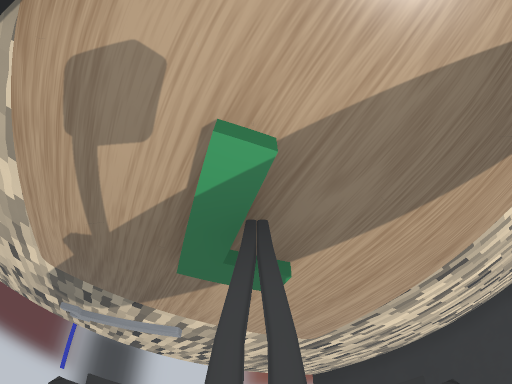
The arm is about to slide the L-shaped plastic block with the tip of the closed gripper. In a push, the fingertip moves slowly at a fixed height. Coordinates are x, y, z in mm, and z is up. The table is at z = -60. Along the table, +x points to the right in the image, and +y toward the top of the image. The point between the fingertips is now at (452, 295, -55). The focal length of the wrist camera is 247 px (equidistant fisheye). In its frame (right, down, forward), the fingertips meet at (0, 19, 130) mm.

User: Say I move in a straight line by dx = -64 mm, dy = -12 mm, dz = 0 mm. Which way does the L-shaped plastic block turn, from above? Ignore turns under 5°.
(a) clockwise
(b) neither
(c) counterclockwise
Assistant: c

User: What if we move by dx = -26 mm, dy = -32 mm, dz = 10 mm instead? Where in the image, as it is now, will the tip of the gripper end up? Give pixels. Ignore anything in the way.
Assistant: (214, 274)

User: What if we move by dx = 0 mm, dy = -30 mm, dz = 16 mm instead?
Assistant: (256, 282)

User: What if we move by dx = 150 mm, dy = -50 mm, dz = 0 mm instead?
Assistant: (436, 261)
